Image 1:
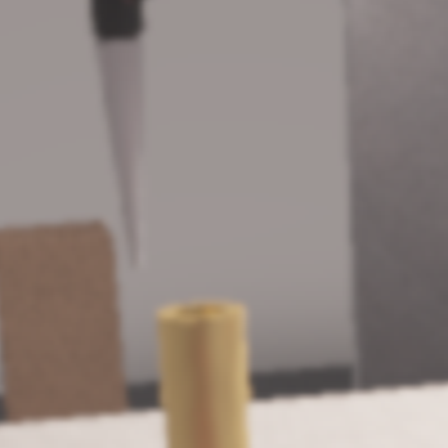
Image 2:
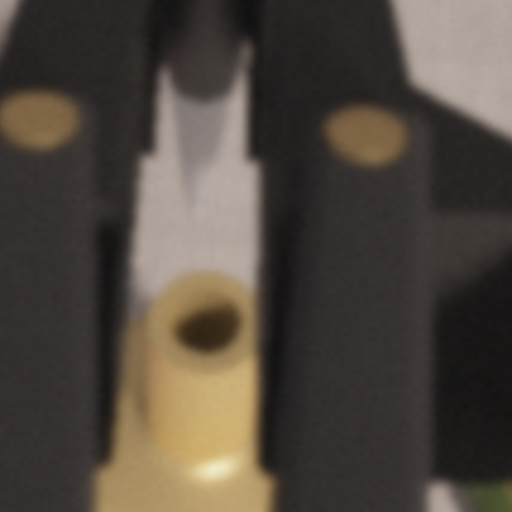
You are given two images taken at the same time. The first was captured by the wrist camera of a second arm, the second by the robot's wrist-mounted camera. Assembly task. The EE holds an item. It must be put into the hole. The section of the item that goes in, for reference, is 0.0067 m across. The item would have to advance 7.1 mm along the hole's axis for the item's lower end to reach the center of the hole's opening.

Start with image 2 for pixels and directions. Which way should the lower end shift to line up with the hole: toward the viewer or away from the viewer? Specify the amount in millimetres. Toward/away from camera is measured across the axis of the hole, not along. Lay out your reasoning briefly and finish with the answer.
Image 2: lower end at x=194, y=217, hole at x=206, y=321
Image 1: lower end at x=135, y=267, hole at x=199, y=310
Let g be the gap along the axis, d the offset away from image 2's camera, and s the offset to the right in image 2
s ≈ -1.9 mm
In image 2 it looks 11.0 mm out along the axis: 0.4 g + 0.92 d + 0.01 s = 11.0
In image 1 it looks 6.4 mm out along the axis: 0.98 g - 0.03 d + 0.18 s = 6.4
Solving: g = 7.2 mm, d = 8.9 mm
Final answer: toward, 8.9 mm
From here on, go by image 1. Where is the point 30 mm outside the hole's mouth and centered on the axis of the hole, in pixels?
x=186, y=88
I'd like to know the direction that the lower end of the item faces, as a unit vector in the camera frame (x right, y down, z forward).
[0.06, 0.93, 0.36]
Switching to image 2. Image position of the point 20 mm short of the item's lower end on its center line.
x=200, y=124
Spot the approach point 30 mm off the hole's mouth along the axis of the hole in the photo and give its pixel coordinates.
x=215, y=193
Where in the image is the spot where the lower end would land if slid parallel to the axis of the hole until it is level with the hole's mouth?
x=192, y=246
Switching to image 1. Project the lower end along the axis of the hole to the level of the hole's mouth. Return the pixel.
x=139, y=318
